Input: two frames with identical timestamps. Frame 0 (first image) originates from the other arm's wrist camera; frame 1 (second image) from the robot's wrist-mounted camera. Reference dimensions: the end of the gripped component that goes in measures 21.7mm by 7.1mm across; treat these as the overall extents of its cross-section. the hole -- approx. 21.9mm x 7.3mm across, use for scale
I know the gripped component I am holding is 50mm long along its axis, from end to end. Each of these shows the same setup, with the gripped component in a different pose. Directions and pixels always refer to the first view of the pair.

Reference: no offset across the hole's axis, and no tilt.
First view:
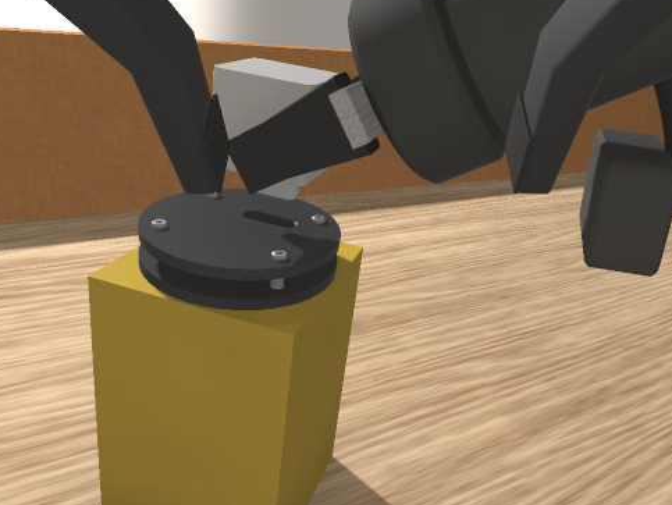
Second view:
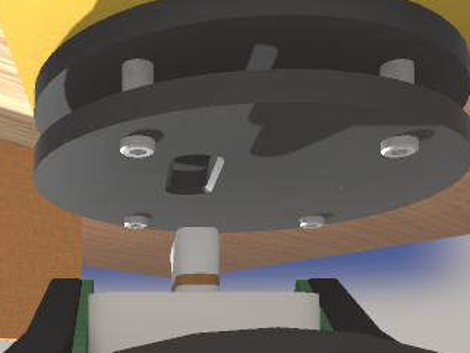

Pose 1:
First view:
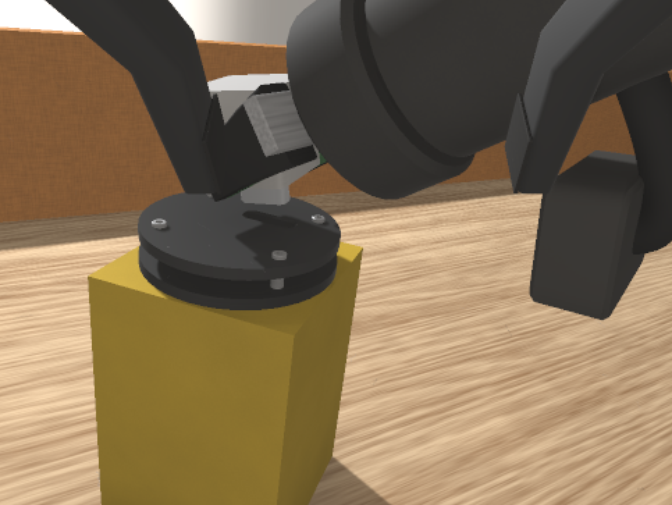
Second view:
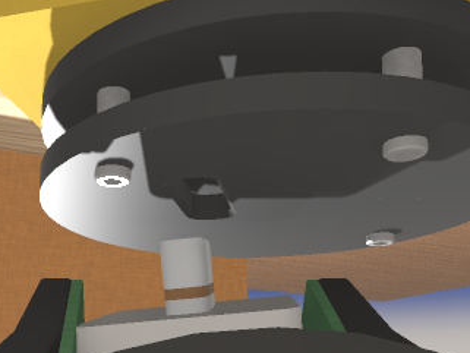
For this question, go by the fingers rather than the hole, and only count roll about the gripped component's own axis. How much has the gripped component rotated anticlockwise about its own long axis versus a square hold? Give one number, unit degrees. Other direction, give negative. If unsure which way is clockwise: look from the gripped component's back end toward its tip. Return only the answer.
11

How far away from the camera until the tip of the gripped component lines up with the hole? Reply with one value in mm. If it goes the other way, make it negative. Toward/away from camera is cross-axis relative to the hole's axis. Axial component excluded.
-5.0

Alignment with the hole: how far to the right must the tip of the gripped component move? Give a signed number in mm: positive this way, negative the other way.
2.2

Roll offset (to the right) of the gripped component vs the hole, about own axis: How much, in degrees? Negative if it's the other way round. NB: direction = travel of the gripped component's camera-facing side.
-5

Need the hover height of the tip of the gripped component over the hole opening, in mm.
5.9 mm

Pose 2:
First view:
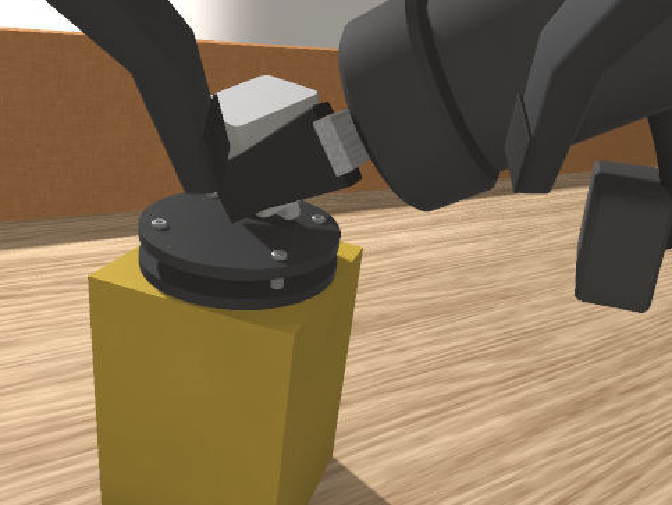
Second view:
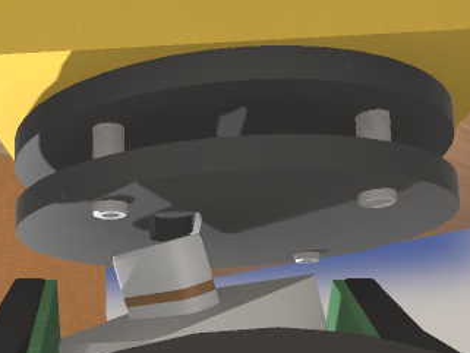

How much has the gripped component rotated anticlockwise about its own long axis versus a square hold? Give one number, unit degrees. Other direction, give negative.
-33

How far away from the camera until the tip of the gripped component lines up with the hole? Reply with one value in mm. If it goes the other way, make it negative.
-2.4

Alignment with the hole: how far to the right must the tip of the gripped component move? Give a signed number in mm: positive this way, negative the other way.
-4.7

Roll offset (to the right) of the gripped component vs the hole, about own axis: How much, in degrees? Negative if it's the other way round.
-34

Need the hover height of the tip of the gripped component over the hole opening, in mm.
3.7 mm

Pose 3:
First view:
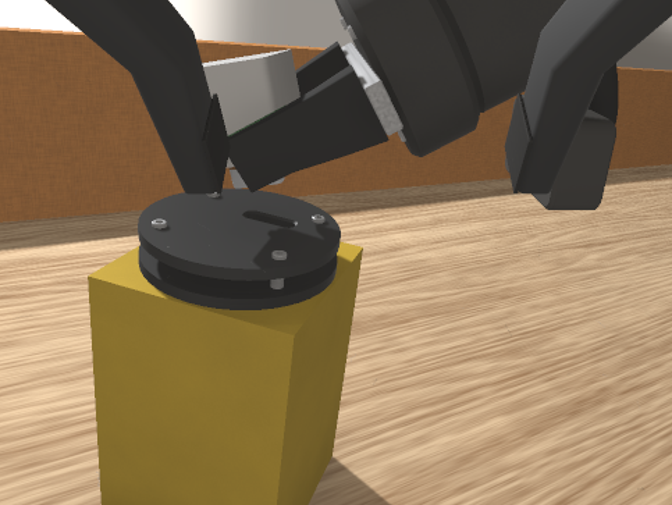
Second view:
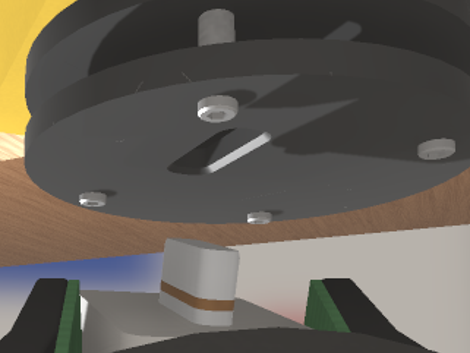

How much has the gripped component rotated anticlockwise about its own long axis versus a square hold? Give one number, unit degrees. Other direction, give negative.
-16

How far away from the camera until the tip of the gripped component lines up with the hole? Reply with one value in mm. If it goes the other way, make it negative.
-2.1

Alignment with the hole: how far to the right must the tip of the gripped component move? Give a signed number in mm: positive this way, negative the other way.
5.4

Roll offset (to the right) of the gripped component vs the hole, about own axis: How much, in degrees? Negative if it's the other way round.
6

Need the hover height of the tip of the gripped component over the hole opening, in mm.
14.3 mm
